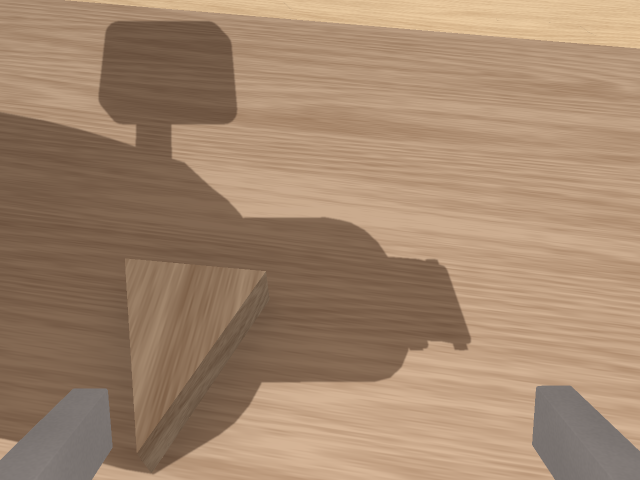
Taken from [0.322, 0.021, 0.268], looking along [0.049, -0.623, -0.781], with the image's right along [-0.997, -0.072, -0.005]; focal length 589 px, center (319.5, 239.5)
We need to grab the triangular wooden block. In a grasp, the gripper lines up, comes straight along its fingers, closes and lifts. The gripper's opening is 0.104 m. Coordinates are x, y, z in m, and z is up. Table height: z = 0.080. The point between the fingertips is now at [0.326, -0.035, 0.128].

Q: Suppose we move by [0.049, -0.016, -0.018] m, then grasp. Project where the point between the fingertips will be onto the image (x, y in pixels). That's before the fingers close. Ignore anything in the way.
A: [156, 376]

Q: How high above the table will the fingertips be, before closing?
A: 0.030 m

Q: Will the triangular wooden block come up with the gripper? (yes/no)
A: no

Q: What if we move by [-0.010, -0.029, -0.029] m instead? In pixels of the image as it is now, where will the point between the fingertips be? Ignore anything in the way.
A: [361, 366]

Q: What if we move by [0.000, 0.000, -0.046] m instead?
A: [322, 476]

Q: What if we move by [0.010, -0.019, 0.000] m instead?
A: [288, 347]

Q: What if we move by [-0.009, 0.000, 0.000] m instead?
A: [357, 420]

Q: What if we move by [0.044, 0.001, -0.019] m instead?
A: [161, 437]

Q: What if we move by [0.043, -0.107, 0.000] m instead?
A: [222, 124]

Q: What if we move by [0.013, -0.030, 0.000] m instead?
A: [283, 310]
